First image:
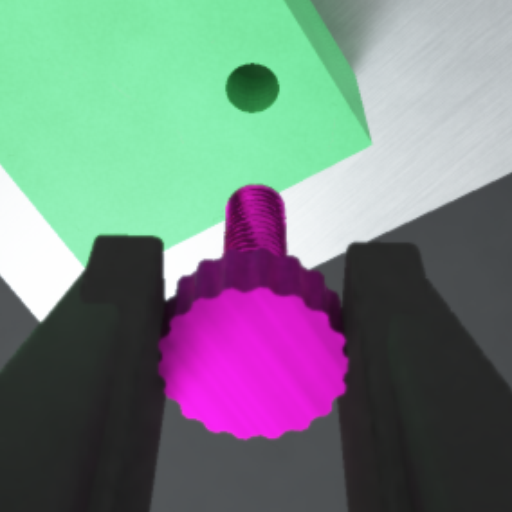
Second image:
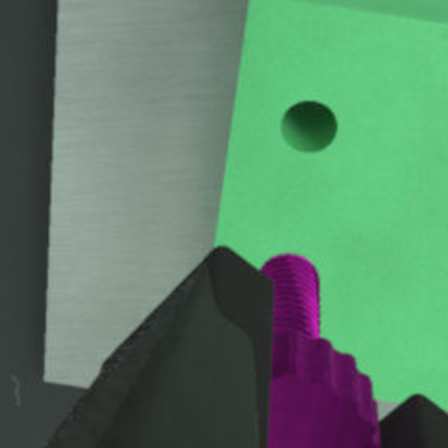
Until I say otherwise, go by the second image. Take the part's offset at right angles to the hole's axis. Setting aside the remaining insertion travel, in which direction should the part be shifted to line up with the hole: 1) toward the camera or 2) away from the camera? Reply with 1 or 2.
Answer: 1
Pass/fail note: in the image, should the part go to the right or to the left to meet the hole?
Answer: To the right
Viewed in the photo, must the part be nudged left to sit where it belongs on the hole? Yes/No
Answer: No
